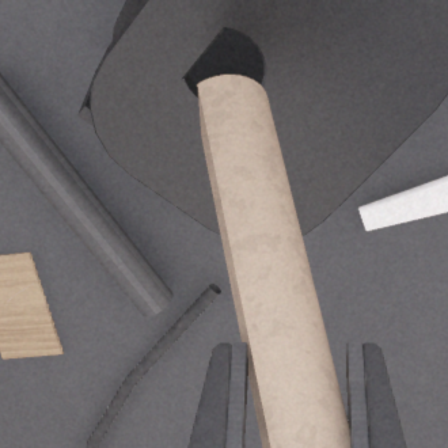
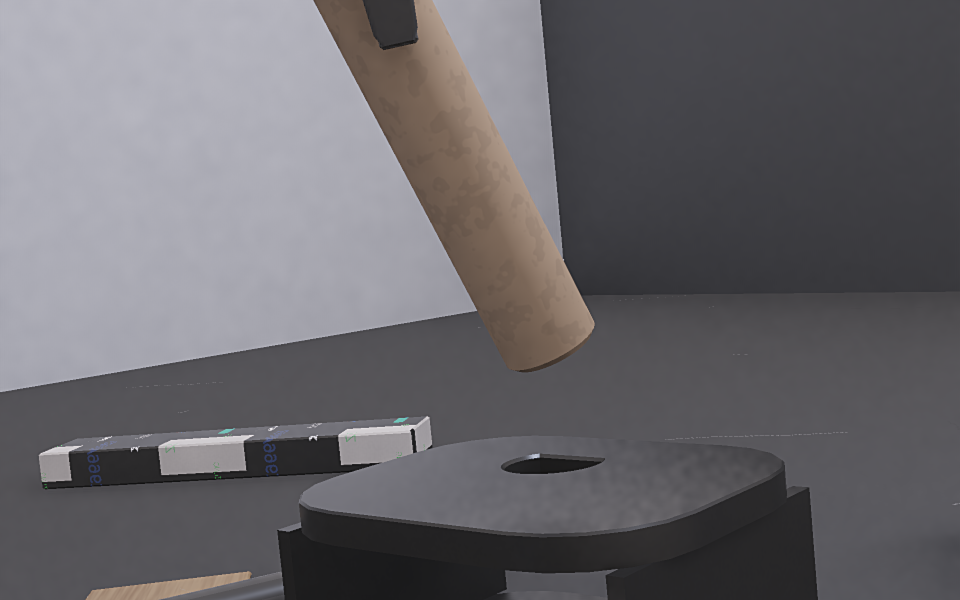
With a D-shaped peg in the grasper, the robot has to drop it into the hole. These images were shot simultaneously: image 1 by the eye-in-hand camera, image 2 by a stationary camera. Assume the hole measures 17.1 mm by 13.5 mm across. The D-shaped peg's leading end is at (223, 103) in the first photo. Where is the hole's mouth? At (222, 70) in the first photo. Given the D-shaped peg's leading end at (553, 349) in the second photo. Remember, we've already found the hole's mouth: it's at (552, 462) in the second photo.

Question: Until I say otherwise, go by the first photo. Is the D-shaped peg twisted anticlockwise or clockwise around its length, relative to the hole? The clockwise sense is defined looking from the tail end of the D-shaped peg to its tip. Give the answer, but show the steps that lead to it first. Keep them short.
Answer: Across its tip, its midline runs from (195, 106) to (251, 99)
Matched to the hole, that would run from (201, 92) to (245, 113)
So it's rolled about 40° anticlockwise
=> anticlockwise
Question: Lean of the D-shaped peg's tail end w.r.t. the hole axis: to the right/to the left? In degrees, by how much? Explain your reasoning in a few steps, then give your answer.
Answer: Tip at (223, 103)
50 mm back along its center line: (271, 324)
If it were straight, that would be at (203, 246)
The difference has a component of 81.5 px to the right
At about 6.34 px/mm, that's 81.5 / 6.34 = 12.9 mm
Its tail end leans asin(12.9 / 50) = 15° that way, so its tip points to the left
=> 15° right
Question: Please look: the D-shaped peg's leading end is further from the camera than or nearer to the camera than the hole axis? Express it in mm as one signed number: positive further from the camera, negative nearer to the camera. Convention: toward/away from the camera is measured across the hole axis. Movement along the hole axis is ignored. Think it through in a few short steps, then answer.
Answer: The first photo: tip at (223, 103), hole at (222, 70)
The second photo: tip at (553, 349), hole at (552, 462)
Let g be the gap along the axis, d the offset away from the first photo's camera, and s the offset to the right in the first photo
s ≈ 1.0 mm
In the first photo it looks 6.0 mm out along the axis: 0.39 g + 0.92 d - 0.01 s = 6.0
In the second photo it looks 19.1 mm out along the axis: 0.98 g + 0.03 d - 0.2 s = 19.1
Solving: g = 19.8 mm, d = -1.8 mm
=> -1.8
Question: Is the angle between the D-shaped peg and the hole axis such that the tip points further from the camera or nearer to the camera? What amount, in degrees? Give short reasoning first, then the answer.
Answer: Tip at (223, 103)
50 mm back along its center line: (271, 324)
If it were straight, that would be at (203, 246)
The difference has a component of 83.7 px further from the camera
At about 5.18 px/mm, that's 83.7 / 5.18 = 16.2 mm
Its tail end leans asin(16.2 / 50) = 19° that way, so its tip points nearer to the camera
=> 19° nearer
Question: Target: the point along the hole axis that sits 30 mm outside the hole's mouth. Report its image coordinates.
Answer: (213, 136)
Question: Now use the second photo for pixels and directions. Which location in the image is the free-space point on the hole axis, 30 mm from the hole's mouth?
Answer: (537, 291)
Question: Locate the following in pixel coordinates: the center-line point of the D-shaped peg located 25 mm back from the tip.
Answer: (487, 223)
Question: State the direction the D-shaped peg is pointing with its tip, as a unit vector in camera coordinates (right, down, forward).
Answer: [0.45, 0.85, 0.26]
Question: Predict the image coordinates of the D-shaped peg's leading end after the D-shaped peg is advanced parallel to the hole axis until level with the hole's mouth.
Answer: (563, 462)
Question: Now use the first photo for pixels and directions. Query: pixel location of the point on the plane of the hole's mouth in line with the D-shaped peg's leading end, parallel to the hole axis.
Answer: (229, 62)
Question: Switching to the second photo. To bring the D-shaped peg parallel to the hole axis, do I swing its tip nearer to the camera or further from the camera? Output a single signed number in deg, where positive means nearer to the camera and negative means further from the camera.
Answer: 13
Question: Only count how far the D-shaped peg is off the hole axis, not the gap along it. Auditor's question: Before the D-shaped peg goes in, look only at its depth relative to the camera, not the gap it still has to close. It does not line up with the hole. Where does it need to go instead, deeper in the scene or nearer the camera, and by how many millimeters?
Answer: Deeper in the scene, 1.3 mm
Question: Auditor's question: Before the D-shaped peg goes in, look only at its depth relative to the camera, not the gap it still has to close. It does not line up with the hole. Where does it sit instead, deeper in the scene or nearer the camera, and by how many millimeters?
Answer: Nearer the camera, 1.3 mm
